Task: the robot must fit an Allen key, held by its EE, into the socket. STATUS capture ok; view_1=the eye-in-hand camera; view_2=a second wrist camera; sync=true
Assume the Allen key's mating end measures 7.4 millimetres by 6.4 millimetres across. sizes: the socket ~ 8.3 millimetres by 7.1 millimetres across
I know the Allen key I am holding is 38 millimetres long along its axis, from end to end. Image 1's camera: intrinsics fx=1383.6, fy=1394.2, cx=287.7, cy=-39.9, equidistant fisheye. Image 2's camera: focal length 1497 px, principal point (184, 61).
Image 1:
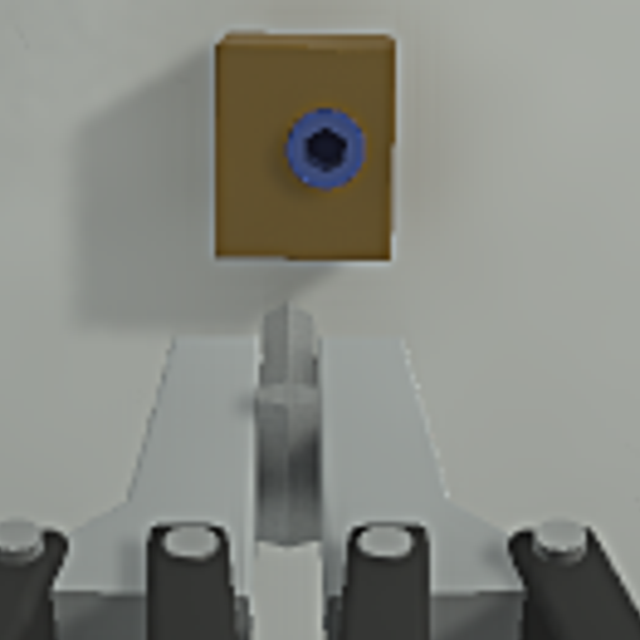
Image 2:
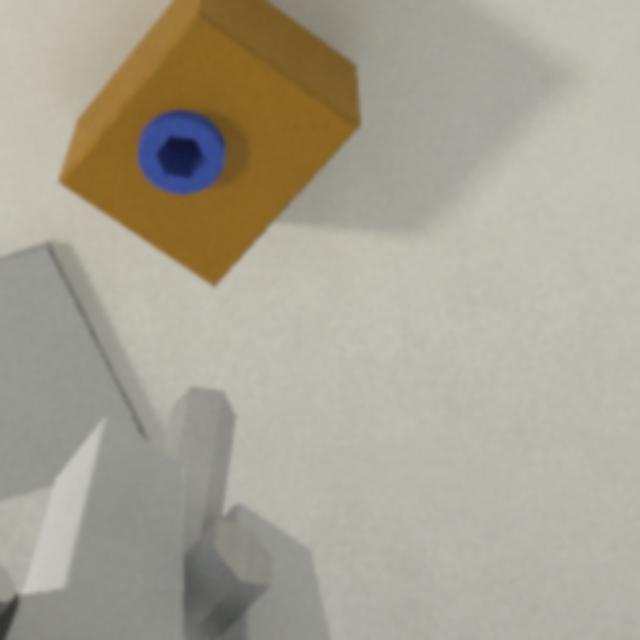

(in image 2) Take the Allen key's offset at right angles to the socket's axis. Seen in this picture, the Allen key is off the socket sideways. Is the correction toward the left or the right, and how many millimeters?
Toward the left, 7.6 mm
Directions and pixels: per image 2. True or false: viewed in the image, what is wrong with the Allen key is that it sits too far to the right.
True
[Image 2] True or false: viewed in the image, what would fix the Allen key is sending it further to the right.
False
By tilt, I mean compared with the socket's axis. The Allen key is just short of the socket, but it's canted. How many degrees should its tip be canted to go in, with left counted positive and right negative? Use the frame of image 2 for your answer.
+3°
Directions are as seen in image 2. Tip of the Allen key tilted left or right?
Right
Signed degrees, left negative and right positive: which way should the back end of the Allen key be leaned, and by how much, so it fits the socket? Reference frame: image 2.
+3°
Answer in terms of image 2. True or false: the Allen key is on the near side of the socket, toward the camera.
True
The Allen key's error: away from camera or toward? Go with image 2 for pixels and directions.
Toward the camera.
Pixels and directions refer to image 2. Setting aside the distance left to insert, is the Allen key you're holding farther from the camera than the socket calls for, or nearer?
Nearer
